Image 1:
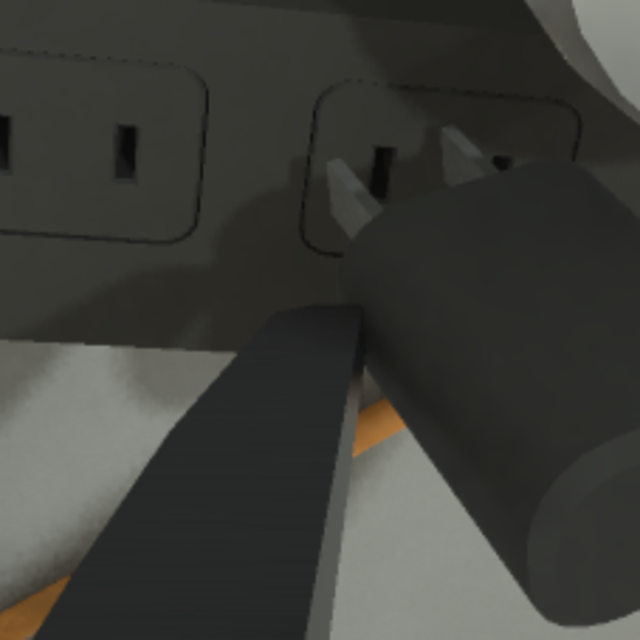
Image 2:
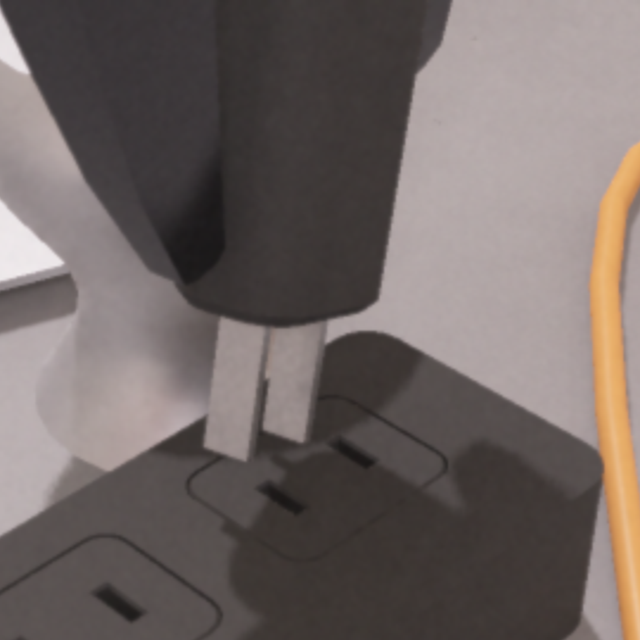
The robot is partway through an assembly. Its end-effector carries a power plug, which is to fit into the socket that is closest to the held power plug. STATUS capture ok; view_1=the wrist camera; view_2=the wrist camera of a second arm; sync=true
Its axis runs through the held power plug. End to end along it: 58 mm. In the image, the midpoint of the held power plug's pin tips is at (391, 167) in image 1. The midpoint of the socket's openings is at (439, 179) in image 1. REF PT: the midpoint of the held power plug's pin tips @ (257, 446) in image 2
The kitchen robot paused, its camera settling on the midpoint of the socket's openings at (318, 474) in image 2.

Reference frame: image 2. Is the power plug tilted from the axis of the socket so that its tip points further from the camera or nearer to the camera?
Nearer
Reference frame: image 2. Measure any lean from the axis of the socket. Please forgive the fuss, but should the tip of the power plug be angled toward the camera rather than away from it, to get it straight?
No
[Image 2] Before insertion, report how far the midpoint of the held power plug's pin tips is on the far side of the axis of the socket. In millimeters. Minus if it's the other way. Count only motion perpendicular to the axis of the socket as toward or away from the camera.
-0.8
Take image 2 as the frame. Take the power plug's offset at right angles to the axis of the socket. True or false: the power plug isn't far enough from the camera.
True
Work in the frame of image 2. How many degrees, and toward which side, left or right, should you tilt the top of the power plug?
9 degrees, left
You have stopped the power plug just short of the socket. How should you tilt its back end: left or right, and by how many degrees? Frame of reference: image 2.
Left, 9°
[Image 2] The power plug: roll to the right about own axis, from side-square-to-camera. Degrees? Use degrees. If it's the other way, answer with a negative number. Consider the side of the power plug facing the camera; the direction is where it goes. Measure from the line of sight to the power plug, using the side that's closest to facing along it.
-32
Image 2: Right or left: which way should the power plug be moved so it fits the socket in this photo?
right
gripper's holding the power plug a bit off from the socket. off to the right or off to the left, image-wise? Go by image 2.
to the left
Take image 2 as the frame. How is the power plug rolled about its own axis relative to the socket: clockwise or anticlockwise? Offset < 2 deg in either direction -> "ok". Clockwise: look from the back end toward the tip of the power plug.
Anticlockwise
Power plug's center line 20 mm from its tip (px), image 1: (477, 264)
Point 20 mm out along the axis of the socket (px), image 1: (451, 299)
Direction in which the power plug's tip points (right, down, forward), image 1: [-0.48, -0.40, 0.78]
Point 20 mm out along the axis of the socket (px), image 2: (317, 340)
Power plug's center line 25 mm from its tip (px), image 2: (286, 243)
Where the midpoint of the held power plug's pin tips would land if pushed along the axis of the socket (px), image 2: (258, 479)
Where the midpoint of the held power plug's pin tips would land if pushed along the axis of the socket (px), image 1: (390, 139)
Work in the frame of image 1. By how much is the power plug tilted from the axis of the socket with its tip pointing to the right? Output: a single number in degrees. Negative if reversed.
-22
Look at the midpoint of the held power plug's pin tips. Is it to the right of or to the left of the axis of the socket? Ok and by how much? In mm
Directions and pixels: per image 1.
4.9 mm left
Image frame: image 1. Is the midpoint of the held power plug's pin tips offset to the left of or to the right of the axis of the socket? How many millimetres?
4.9 mm left
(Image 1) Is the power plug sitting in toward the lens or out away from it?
in
